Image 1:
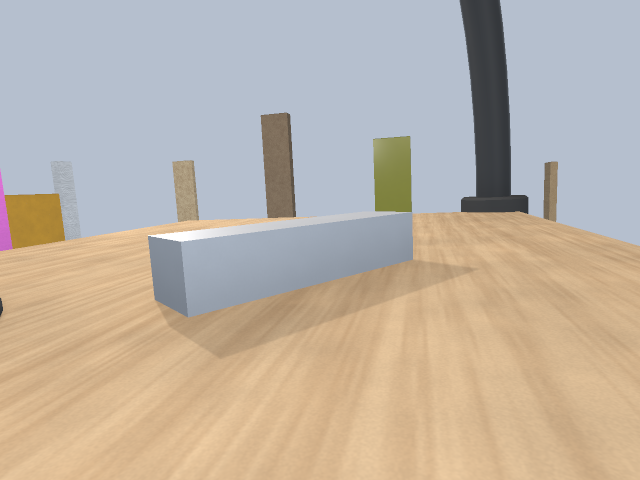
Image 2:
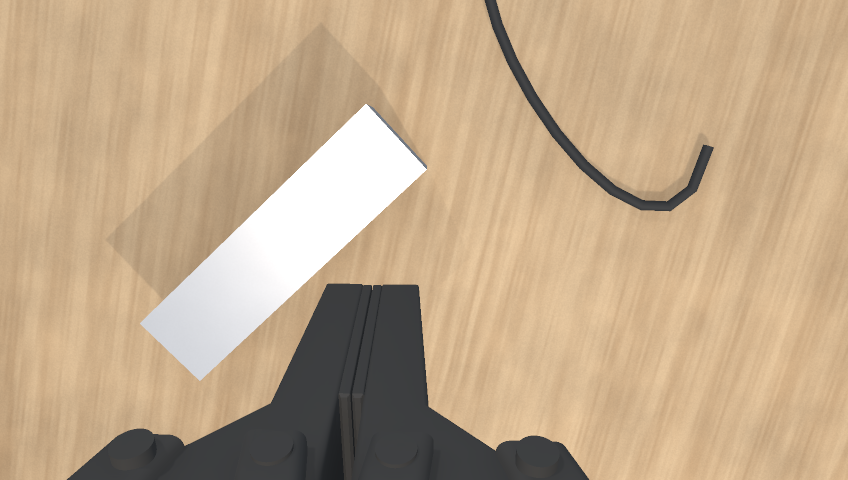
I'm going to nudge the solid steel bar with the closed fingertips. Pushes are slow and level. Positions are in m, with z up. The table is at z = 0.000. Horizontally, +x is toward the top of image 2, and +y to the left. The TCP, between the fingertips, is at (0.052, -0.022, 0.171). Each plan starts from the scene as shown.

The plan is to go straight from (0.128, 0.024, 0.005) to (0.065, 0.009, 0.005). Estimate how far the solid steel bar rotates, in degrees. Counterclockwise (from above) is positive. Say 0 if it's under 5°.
-24

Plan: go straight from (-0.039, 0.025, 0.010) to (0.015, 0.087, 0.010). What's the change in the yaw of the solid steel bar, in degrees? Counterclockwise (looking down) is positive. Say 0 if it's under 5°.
-30

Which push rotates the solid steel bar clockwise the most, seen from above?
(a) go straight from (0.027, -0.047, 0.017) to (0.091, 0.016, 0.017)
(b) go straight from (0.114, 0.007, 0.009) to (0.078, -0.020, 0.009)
(b)

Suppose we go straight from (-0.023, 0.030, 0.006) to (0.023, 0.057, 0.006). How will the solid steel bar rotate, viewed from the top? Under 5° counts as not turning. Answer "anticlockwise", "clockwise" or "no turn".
clockwise

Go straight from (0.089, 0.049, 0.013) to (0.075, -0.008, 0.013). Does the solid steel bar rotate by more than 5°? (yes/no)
yes

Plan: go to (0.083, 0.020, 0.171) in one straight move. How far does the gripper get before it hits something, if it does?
All the way

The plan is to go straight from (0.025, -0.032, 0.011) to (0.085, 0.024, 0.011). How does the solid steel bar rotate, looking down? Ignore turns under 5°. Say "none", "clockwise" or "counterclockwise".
counterclockwise

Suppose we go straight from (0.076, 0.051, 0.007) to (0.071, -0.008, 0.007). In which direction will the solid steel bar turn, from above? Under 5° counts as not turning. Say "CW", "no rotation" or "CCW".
CW
